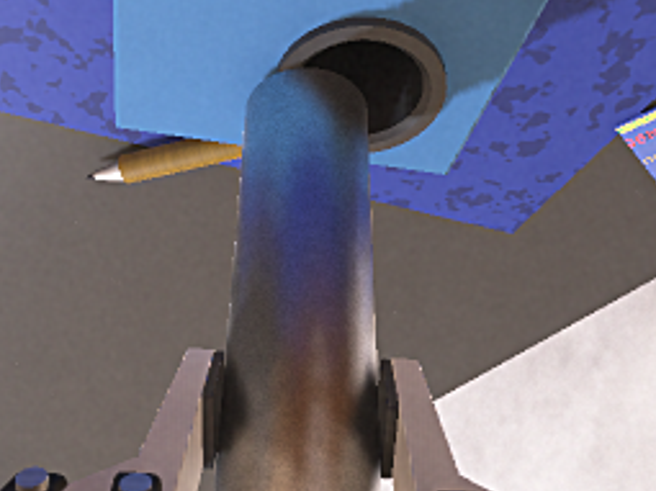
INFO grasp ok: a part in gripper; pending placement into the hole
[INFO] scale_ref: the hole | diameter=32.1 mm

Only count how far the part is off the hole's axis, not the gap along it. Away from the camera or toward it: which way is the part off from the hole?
away

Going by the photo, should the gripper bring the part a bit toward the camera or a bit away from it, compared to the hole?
A bit toward the camera, 5.8 mm.

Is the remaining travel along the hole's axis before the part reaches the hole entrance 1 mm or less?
yes
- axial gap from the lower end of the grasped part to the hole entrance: 0.2 mm
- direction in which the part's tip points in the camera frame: [0.04, -0.85, 0.52]
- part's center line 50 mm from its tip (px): (302, 278)
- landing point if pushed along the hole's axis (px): (306, 114)
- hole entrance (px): (358, 96)
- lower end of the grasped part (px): (306, 114)
